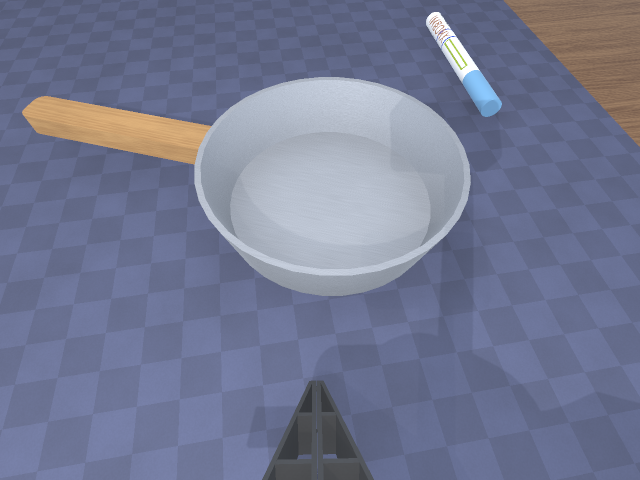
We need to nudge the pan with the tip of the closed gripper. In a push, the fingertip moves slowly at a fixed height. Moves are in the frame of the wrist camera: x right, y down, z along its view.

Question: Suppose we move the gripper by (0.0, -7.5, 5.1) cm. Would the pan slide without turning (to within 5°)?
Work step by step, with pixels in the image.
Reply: The push goes from (316, 394) to (316, 233).
In the image, it goes mostly up.
The center of mass is at (316, 185).
The push's line passes through the center of mass.
Pushing up, through the center of mass, slides it with almost no turn.
Answer: Yes

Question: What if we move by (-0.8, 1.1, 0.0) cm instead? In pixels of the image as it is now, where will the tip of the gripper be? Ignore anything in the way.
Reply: (298, 418)

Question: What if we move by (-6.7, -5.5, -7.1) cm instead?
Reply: (70, 301)

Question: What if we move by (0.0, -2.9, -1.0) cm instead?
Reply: (316, 336)

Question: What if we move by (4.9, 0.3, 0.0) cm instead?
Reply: (421, 400)
